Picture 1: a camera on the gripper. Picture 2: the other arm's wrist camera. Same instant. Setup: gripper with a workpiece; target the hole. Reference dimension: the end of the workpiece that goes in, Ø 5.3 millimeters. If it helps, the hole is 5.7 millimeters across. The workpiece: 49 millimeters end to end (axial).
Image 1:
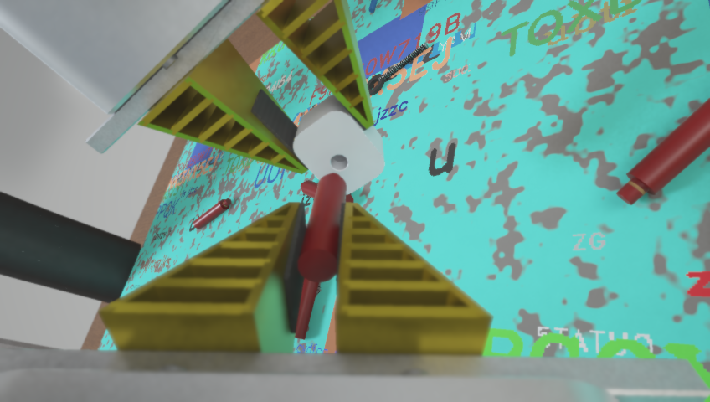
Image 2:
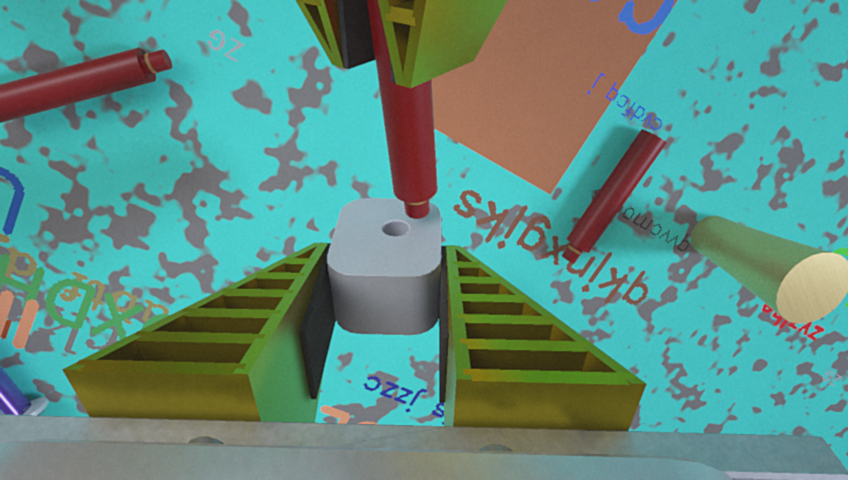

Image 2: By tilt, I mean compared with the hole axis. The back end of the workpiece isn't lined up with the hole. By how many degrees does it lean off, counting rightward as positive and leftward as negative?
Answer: -5°
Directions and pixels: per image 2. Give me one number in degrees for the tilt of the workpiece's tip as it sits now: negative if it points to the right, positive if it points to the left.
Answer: -5°
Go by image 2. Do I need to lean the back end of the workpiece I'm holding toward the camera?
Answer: No.
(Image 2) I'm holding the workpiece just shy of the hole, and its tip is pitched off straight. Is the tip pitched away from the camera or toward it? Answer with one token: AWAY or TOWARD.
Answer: AWAY
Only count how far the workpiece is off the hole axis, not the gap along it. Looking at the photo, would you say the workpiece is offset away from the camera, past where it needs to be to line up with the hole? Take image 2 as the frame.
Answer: Yes
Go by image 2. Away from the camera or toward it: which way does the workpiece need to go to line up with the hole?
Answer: toward
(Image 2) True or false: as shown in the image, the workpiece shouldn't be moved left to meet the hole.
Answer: False
